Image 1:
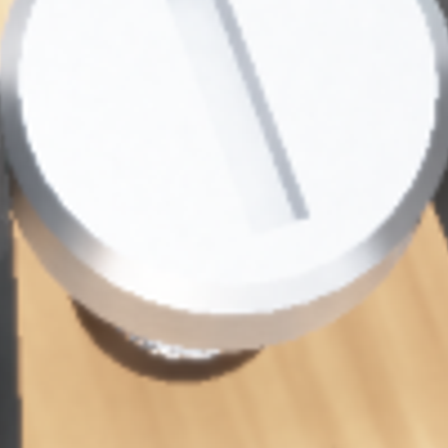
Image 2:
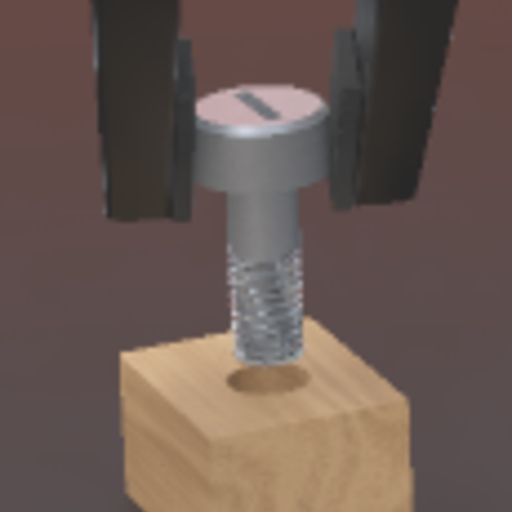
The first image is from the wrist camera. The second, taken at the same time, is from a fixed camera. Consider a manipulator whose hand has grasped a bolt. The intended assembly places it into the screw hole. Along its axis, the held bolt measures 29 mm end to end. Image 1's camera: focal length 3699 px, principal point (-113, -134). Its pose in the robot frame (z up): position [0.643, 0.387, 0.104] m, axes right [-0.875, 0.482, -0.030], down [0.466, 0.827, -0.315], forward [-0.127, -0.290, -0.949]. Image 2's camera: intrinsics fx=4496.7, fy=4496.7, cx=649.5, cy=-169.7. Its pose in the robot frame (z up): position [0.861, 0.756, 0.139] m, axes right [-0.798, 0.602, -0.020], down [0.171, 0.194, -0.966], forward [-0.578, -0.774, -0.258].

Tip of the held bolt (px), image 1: (187, 264)
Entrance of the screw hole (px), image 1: (180, 269)
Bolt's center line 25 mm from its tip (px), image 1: (221, 107)
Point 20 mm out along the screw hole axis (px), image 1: (205, 151)
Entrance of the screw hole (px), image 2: (268, 378)
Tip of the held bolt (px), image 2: (268, 354)
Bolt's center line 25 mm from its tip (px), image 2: (259, 137)
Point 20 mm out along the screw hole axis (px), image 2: (260, 205)
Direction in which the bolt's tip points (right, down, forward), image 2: [0.02, 0.97, 0.26]
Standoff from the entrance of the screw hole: 3 mm
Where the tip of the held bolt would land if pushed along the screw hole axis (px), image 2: (270, 380)
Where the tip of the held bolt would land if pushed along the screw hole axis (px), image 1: (183, 279)
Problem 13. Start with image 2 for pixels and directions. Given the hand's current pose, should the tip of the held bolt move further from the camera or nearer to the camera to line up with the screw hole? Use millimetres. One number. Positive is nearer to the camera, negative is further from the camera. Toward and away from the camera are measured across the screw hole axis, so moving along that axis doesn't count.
0
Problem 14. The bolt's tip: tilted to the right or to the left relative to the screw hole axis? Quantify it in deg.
0°
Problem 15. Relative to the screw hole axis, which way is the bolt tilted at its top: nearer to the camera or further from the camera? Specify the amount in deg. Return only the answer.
0°
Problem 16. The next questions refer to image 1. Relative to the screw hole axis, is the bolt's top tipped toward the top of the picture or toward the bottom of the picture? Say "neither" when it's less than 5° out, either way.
neither
